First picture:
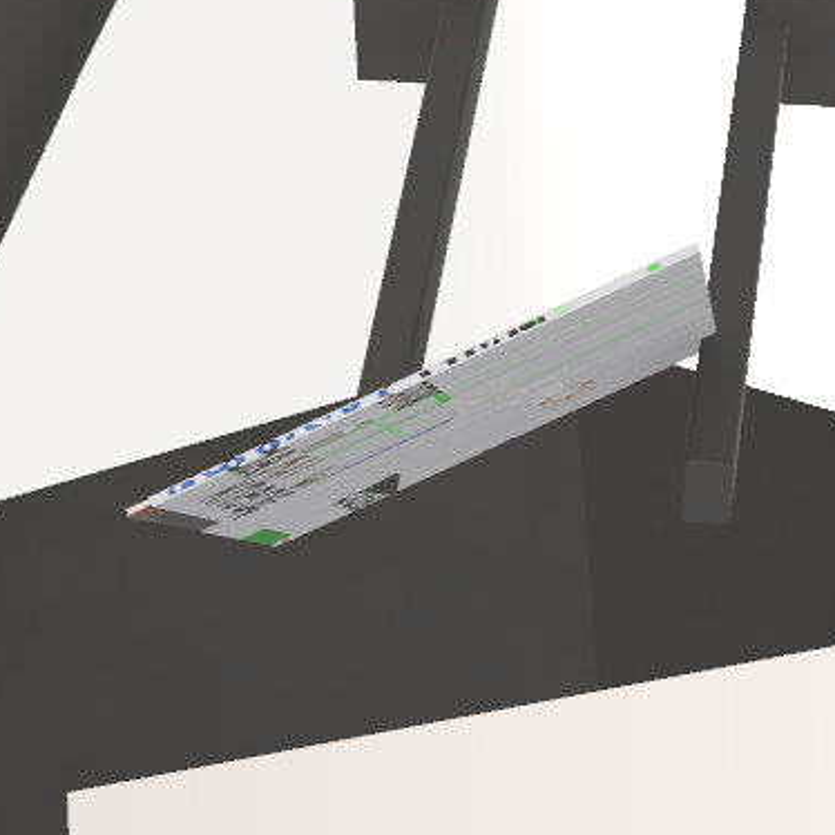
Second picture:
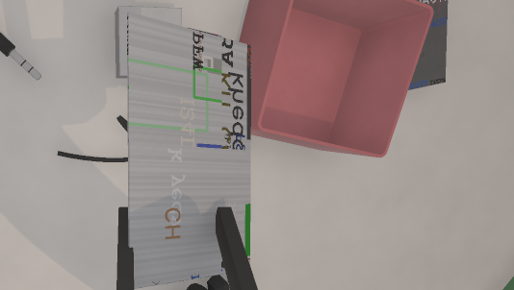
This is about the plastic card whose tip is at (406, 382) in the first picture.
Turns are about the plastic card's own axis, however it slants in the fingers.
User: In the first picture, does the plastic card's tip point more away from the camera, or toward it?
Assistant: Toward
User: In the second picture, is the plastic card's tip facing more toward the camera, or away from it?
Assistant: Away
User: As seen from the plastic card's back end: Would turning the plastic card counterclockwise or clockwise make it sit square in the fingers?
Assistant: Counterclockwise
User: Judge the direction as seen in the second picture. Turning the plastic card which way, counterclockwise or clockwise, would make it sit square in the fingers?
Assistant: Counterclockwise
